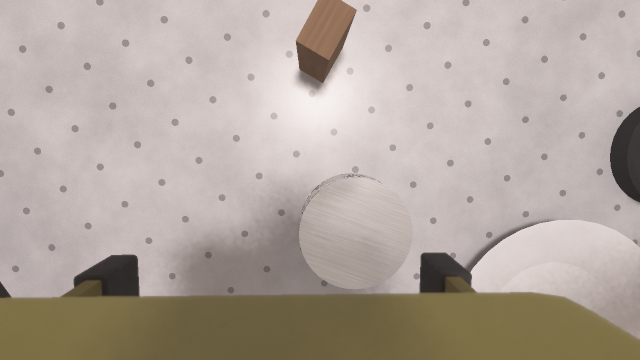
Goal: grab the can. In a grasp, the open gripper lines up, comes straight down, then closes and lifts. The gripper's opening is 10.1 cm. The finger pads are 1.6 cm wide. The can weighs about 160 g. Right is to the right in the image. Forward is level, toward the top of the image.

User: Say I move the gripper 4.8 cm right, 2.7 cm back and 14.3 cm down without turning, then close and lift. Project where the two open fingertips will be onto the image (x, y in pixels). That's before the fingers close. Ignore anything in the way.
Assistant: (291, 242) and (425, 241)

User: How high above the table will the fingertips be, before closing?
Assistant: 3.2 cm

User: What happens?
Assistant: It's held firmly, and lifts cleanly.

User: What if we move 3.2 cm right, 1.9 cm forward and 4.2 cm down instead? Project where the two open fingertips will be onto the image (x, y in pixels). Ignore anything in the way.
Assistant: (247, 205) and (461, 204)

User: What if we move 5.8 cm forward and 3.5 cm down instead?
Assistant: (168, 121) and (399, 122)
